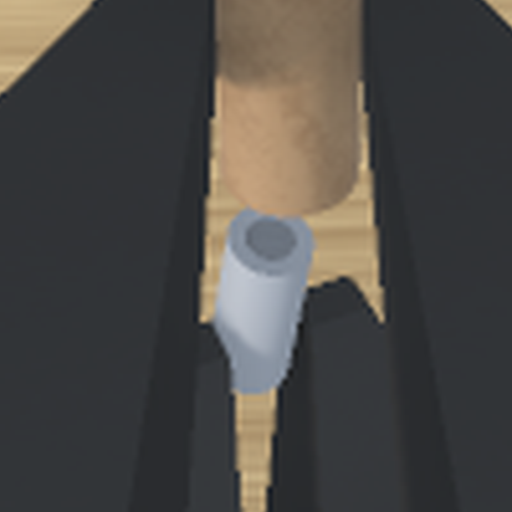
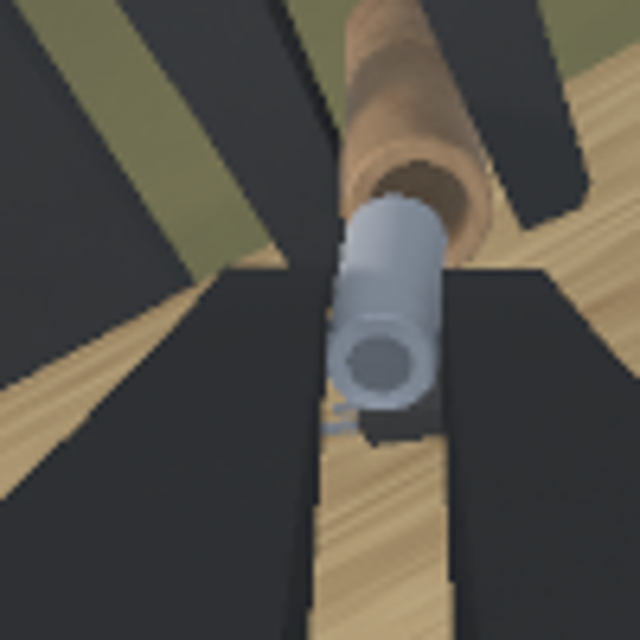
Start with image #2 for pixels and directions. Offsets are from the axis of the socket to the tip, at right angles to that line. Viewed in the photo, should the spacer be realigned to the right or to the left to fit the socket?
Right
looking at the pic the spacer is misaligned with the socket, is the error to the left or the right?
to the left
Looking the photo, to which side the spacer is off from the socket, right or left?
Left
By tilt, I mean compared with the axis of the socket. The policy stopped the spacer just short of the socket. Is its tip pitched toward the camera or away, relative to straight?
Its tip is pitched toward the camera.
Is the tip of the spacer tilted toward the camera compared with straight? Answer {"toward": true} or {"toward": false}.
{"toward": true}
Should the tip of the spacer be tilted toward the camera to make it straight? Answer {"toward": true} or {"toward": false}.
{"toward": false}
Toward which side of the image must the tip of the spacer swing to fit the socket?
Left
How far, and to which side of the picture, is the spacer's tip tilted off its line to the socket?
6° to the right
